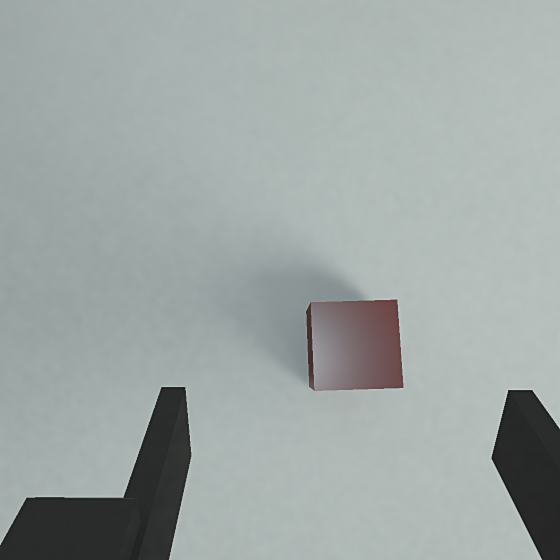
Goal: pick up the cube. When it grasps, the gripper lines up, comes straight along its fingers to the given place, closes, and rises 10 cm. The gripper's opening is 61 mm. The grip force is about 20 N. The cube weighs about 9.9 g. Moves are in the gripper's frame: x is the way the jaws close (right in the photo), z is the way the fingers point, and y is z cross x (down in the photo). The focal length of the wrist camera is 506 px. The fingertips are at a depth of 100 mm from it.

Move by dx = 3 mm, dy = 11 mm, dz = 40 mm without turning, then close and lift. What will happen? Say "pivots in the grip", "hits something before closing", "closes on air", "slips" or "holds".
holds
